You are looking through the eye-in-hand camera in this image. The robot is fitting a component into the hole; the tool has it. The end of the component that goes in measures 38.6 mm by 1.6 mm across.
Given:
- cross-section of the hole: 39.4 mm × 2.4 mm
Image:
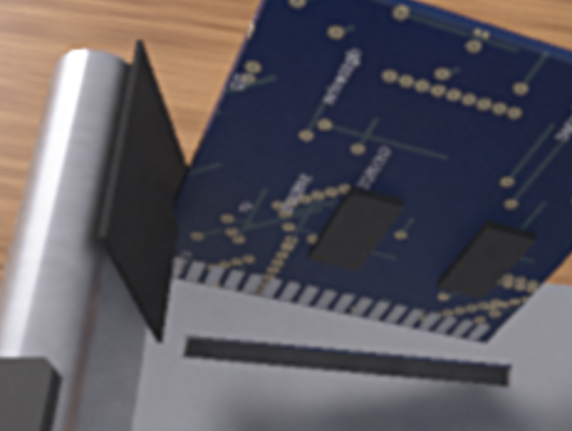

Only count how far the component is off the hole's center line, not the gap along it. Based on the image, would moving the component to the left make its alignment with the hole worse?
Yes
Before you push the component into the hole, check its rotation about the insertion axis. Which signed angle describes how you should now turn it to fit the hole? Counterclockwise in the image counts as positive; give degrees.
-6°
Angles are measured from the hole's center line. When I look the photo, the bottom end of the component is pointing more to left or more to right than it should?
left
